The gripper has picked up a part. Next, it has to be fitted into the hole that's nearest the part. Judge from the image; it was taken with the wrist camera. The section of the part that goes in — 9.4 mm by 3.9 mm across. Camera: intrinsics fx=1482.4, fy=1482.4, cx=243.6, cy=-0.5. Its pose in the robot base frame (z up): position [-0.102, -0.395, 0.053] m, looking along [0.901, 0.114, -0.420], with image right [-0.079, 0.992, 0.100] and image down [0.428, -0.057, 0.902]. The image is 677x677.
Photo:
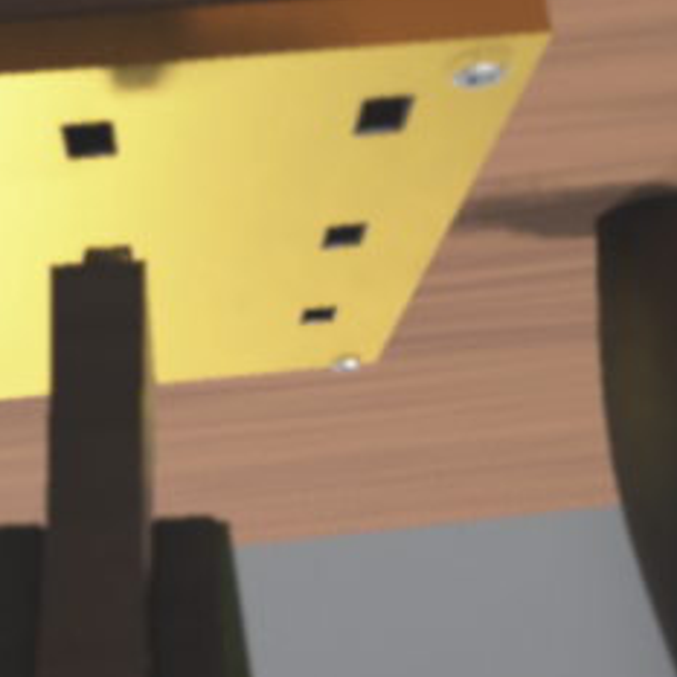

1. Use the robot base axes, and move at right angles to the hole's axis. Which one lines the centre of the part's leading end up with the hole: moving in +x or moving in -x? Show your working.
Move right ≈ -0.8 mm, along [-0.01, 1.00, 0.00]
Move away from the camera ≈ -3.6 mm, along [1.00, 0.01, 0.00]
x: -0.8 × -0.01 + -3.6 × 1.0 = -3.6 mm
Final answer: -x

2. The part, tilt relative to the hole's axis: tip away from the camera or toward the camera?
Away

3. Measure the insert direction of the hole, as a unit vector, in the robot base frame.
[0.00, 0.00, -1.00]

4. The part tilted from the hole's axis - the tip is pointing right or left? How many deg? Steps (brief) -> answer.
Tip at (106, 270)
30 mm back along its center line: (101, 600)
If it were straight, that would be at (128, 624)
The difference has a component of 24.8 px left
At about 12.54 px/mm, that's 24.8 / 12.54 = 2.0 mm
Its tail end leans asin(2.0 / 30) = 4° that way, so its tip points right
Final answer: Right, 4°

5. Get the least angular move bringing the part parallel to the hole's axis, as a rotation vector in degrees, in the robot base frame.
[-4, 18, 0]

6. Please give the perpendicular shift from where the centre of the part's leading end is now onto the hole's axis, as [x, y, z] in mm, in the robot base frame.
[-3.6, -0.8, 0.0]

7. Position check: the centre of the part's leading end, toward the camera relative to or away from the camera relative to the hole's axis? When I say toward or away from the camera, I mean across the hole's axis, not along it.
Away

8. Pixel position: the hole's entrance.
(89, 140)

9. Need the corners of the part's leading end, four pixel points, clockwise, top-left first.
(84, 246), (123, 244), (127, 294), (90, 295)

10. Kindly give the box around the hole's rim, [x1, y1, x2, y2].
[62, 120, 114, 159]

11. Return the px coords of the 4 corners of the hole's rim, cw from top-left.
(62, 124), (109, 120), (114, 156), (70, 159)

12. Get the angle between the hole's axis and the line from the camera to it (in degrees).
70°

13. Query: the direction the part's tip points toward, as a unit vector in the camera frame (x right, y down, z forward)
[-0.05, -0.73, 0.68]

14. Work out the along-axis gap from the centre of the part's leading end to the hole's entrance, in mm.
11.4 mm

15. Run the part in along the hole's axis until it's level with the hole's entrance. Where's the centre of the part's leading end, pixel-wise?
(99, 153)
